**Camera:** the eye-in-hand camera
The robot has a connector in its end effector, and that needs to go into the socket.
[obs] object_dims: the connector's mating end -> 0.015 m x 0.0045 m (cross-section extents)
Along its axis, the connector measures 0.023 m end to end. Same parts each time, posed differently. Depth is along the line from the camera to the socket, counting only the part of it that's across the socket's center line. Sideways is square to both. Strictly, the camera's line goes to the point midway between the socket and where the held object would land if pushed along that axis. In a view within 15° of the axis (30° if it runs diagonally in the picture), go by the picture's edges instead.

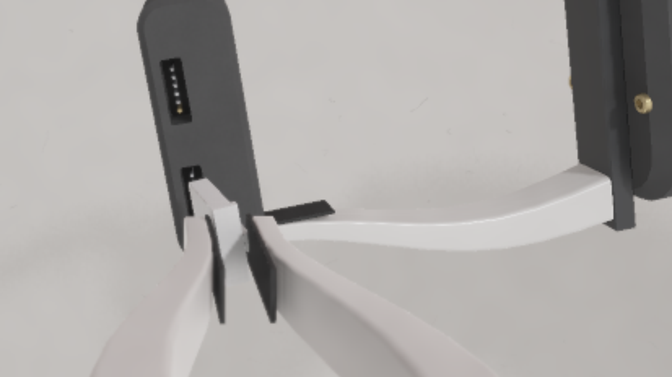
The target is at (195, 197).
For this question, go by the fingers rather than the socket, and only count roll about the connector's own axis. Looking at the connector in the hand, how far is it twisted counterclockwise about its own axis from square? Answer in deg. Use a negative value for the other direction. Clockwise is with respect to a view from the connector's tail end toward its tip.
10

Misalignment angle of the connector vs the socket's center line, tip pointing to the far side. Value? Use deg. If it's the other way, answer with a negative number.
1

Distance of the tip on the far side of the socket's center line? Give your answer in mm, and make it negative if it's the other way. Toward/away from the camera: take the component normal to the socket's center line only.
-0.3

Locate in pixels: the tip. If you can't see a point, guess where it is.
(203, 211)

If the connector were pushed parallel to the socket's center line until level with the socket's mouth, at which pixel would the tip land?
(202, 195)

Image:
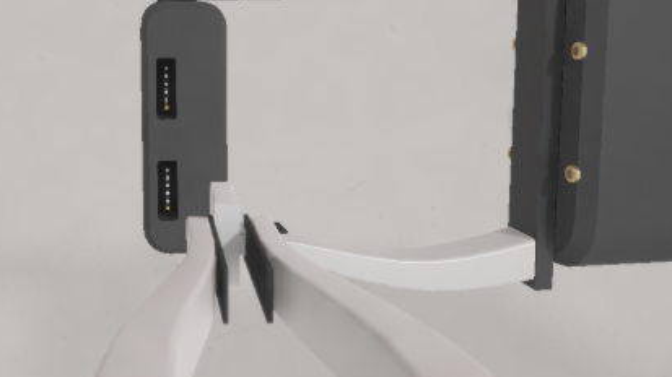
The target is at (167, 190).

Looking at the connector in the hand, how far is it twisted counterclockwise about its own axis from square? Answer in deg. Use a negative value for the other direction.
0

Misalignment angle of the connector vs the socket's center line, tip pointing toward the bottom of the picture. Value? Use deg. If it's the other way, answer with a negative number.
-1

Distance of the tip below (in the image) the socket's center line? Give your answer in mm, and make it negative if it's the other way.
-0.6

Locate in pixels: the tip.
(220, 213)

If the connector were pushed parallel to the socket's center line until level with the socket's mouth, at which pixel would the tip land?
(211, 188)

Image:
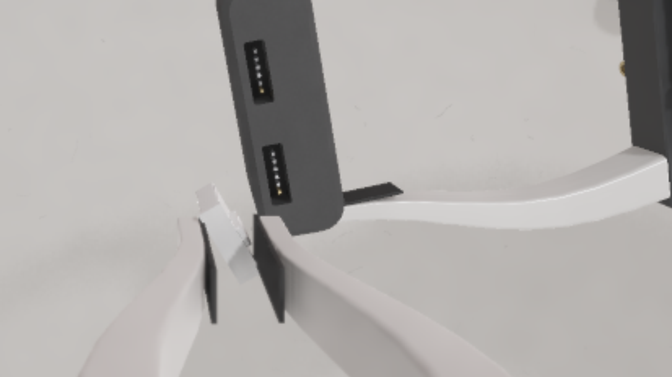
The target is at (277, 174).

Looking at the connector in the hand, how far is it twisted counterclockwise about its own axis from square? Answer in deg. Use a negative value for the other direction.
30

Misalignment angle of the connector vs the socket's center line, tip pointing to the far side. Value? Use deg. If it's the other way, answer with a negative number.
3

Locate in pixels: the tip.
(220, 214)

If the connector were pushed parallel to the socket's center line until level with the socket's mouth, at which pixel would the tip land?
(216, 188)

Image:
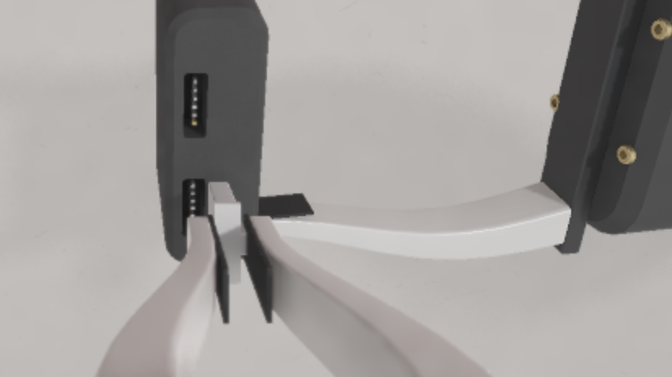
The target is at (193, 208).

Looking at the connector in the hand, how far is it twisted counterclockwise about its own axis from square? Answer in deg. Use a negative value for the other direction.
0

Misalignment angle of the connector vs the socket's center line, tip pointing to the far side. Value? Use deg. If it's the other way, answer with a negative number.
19

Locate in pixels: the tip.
(218, 214)

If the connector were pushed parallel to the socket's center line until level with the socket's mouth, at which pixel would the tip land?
(216, 206)

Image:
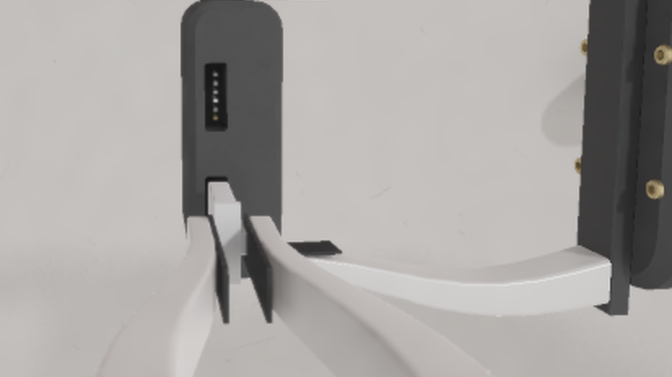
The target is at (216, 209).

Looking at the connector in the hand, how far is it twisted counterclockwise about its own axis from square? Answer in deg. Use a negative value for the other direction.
0

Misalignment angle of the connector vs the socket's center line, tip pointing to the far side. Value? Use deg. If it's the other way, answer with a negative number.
0

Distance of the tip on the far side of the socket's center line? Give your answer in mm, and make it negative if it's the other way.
0.0

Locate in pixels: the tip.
(218, 214)

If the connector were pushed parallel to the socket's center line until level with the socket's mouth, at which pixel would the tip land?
(216, 209)

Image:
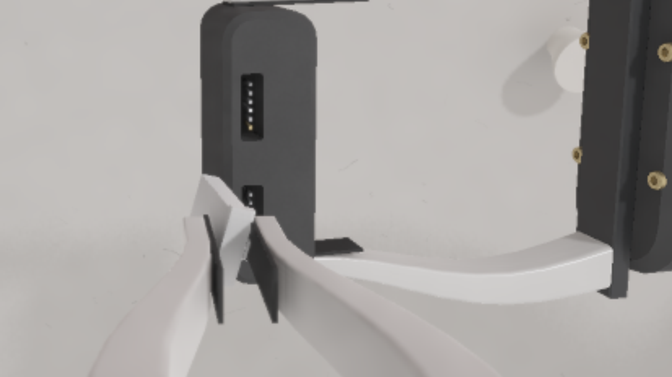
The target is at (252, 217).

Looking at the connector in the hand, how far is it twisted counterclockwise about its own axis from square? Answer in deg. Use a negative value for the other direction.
-16

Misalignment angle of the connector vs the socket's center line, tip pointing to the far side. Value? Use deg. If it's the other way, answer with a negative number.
-7

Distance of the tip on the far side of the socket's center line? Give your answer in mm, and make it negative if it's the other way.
-10.3

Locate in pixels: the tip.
(201, 206)

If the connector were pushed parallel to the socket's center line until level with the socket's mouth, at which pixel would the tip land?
(198, 199)

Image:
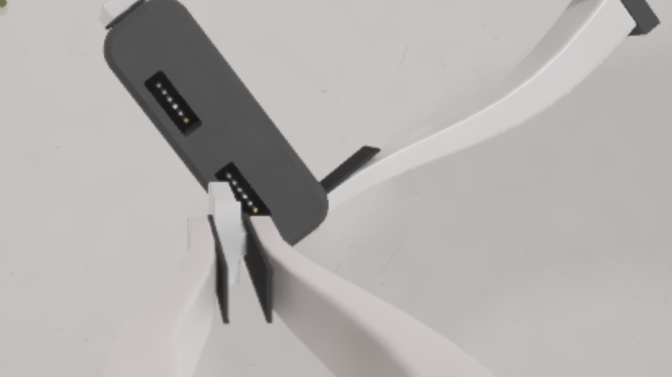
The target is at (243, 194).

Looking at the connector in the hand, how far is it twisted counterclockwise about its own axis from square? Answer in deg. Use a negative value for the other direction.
-1

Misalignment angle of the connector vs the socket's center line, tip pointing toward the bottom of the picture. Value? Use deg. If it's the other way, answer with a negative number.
-2

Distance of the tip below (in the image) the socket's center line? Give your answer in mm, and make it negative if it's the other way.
4.4

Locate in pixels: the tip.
(218, 214)

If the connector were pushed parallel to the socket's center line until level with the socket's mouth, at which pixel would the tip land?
(217, 214)

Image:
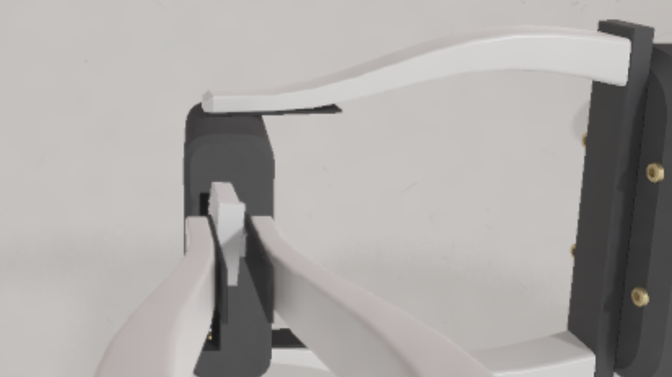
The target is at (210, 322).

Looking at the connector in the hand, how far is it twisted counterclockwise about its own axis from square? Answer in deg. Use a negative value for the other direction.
-6

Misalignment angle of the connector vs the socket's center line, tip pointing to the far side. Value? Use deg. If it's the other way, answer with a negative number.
5

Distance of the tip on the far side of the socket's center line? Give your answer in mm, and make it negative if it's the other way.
-32.5

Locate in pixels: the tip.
(218, 214)

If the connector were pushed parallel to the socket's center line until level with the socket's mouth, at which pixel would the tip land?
(217, 197)
